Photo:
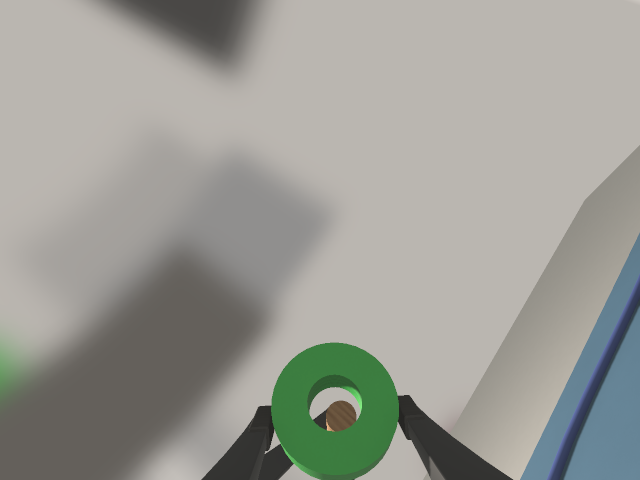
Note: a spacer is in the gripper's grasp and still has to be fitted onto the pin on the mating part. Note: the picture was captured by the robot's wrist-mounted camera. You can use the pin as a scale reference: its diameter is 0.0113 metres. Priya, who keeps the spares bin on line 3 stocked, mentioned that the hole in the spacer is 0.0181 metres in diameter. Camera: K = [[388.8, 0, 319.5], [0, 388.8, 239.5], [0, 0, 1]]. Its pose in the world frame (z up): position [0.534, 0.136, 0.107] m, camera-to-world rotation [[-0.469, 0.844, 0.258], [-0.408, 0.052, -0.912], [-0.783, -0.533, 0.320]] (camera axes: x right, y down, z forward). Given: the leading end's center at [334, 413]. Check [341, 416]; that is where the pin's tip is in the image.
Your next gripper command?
It's lined up and straight, so guide it straight on.

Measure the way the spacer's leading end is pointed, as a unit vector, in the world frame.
[0.72, -0.68, -0.13]

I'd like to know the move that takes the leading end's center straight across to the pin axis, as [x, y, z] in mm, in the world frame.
[-1.7, -1.6, -1.0]

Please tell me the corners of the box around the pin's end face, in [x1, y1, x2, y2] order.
[326, 400, 356, 432]

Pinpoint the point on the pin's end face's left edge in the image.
[325, 416]

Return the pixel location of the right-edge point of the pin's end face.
[356, 416]

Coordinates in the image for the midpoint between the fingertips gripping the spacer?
[334, 410]

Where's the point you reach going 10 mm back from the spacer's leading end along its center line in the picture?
[334, 403]

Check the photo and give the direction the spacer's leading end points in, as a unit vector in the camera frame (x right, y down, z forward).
[0.04, 0.65, 0.76]

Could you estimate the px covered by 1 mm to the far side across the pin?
2.9

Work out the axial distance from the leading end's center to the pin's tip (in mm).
8.0 mm

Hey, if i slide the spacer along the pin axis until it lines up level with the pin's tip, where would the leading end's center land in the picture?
[335, 419]
